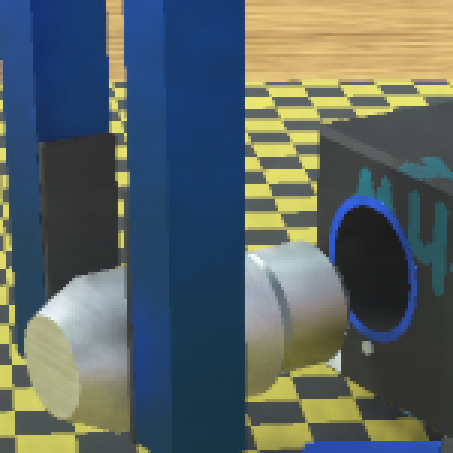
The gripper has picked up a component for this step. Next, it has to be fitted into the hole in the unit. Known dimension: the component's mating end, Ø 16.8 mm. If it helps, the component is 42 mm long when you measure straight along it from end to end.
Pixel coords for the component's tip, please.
(324, 298)

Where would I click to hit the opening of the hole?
(371, 269)

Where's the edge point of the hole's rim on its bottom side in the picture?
(386, 332)

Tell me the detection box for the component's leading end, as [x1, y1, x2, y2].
[299, 255, 350, 340]

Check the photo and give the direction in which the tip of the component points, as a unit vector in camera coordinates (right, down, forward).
[0.76, -0.27, 0.59]

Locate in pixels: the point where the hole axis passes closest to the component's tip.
(325, 279)

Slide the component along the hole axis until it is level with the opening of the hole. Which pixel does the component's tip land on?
(370, 287)

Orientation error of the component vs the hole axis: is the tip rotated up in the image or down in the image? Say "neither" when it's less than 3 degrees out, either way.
neither

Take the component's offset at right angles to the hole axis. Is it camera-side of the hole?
No.

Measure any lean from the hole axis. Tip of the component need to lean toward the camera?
Yes

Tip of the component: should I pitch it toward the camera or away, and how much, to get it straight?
Toward, 2°

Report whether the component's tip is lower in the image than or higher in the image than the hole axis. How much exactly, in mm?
Lower, 2.4 mm

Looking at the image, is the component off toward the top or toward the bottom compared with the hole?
It's off toward the bottom of the image.
